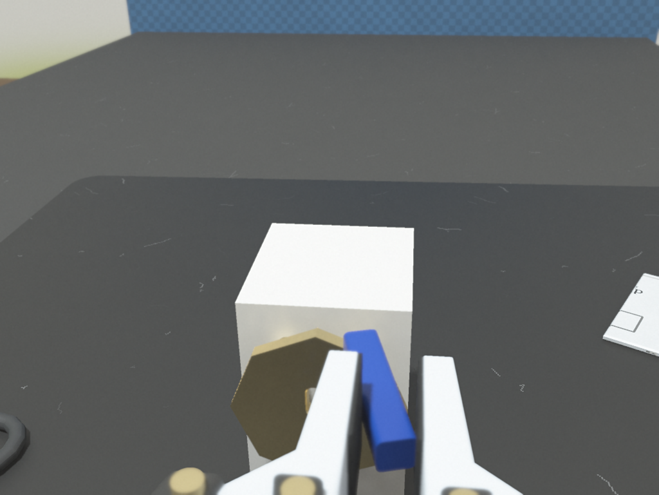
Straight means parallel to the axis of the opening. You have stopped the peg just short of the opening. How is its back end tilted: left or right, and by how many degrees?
Right, 16°
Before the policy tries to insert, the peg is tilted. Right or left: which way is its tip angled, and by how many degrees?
Left, 16 degrees
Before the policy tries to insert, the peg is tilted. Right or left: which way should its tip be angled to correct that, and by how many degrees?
Right, 16 degrees
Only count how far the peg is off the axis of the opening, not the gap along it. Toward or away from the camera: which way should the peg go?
Away from the camera
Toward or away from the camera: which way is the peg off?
Toward the camera
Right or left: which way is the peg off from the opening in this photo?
It's off to the right.
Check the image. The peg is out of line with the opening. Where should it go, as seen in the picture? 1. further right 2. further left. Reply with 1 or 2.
2
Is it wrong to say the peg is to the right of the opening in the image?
No
